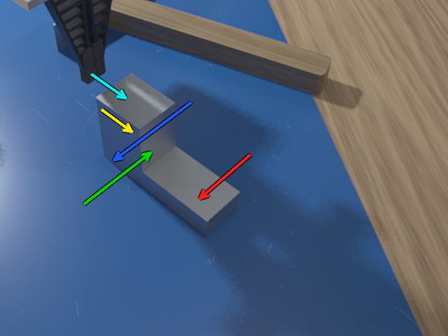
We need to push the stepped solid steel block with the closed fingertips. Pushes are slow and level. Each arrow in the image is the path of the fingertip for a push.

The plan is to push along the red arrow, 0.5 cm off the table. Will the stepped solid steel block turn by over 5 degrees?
Yes
